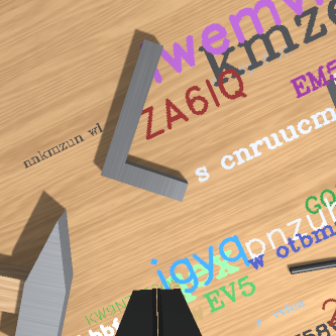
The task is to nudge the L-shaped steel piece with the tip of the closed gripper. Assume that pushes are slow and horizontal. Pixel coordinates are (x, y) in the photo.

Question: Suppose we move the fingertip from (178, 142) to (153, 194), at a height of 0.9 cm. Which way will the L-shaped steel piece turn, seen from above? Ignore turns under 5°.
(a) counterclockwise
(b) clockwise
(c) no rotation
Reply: b
